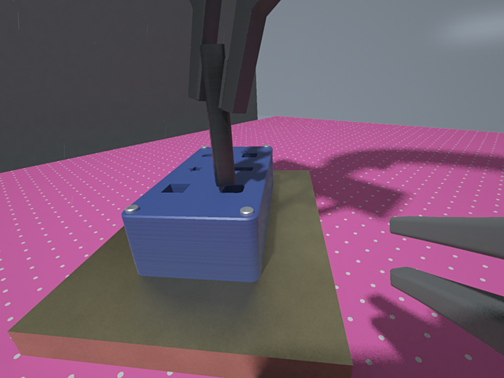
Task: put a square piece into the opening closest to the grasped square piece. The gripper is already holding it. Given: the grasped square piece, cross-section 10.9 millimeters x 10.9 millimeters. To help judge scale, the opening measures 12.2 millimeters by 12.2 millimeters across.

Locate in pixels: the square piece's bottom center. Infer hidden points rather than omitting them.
[225, 182]

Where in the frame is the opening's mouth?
[233, 188]

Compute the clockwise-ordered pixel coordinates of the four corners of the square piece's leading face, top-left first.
[214, 180], [232, 178], [236, 184], [216, 187]

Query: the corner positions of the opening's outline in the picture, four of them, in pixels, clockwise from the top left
[225, 184], [245, 184], [242, 192], [220, 192]

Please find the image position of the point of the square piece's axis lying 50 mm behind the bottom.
[216, 87]

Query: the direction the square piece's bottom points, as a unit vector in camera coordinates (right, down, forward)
[0.05, 0.92, 0.40]

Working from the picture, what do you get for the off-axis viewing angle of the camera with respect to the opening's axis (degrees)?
67 degrees

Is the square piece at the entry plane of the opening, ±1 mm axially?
No

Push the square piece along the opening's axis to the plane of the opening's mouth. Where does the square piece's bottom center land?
[226, 190]

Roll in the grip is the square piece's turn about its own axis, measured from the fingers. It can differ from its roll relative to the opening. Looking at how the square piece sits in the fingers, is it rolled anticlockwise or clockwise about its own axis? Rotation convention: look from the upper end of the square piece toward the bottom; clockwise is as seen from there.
Clockwise

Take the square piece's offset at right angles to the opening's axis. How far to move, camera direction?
2.4 mm away from the camera.

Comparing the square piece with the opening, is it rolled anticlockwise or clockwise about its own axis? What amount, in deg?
Anticlockwise, 22 degrees

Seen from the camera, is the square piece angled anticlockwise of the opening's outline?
Yes

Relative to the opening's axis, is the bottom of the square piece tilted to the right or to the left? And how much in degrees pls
0 degrees
